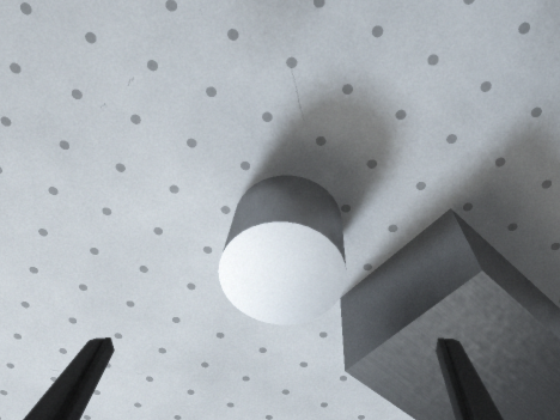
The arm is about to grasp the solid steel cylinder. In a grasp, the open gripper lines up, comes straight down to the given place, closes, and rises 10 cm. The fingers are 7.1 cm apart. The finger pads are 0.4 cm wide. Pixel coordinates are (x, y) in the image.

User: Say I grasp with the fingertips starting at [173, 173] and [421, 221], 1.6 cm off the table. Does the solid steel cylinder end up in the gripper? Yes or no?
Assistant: No
